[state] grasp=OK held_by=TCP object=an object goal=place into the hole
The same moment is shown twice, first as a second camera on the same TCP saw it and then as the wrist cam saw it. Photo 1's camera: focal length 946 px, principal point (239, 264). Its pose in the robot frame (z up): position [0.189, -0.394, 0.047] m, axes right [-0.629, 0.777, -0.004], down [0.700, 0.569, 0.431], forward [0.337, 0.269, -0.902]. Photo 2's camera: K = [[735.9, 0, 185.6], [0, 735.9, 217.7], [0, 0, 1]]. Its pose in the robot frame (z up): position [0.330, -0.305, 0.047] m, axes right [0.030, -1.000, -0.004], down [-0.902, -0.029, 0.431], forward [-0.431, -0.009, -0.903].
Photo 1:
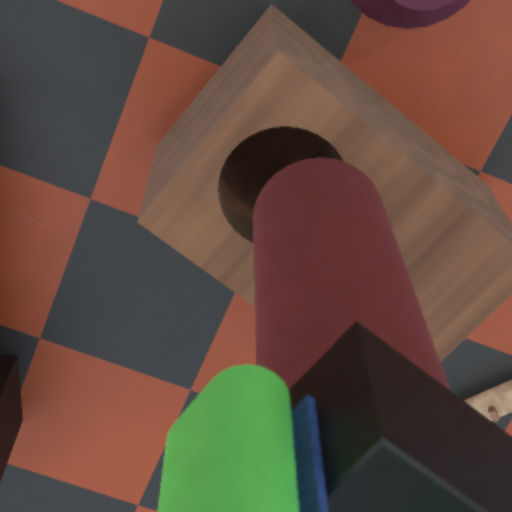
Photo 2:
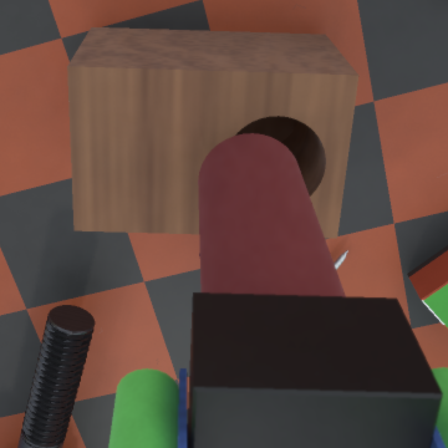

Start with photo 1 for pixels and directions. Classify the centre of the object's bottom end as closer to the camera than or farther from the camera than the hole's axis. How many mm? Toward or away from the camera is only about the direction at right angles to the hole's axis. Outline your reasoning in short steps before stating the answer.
Photo 1: tip at (317, 216), hole at (283, 190)
Photo 2: tip at (248, 179), hole at (274, 165)
Let g be the gap along the axis, d the offset away from photo 1's camera, and s the offset to the right in photo 1
s ≈ 7.1 mm
In photo 1 it looks 7.2 mm out along the axis: 0.36 g + 0.93 d - 0.04 s = 7.2
In photo 2 it looks 2.0 mm out along the axis: 0.38 g - 0.81 d + 0.45 s = 2.0
Solving: g = 7.7 mm, d = 5.1 mm
Final answer: 5.1 mm farther

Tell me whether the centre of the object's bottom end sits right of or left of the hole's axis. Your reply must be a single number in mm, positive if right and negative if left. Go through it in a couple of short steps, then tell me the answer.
Tip at (317, 216), hole at (283, 190)
Gap along the axis ≈ 7.7 mm
Pushed straight in, it lands at (315, 204)
Its miss has a component of 29.3 px right
Scale that way ≈ 4.11 px/mm
Offset = 29.3 / 4.11 = 7.1 mm
Final answer: +7.1
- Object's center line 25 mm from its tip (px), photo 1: (326, 262)
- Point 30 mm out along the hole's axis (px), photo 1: (289, 240)
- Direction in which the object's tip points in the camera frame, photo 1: [0.00, -0.43, 0.90]
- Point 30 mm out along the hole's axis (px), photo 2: (285, 204)
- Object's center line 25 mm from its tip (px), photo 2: (255, 214)
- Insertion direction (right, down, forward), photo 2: [0.00, -0.43, 0.90]
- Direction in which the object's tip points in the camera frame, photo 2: [0.01, -0.43, 0.90]
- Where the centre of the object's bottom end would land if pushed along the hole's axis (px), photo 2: (247, 170)
